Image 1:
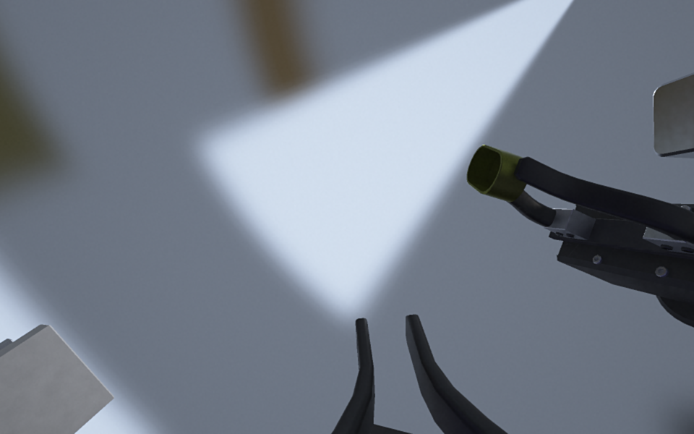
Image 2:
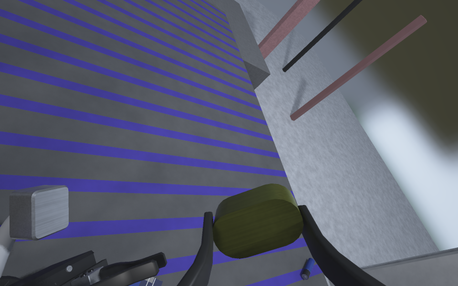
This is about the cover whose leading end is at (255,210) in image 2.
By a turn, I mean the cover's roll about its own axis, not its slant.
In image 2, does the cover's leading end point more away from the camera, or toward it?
Away
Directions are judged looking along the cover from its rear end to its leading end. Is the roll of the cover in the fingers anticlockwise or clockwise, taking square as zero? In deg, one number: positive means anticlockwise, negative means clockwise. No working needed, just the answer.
19
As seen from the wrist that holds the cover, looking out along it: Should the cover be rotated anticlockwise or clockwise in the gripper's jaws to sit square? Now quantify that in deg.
Clockwise, 19 degrees
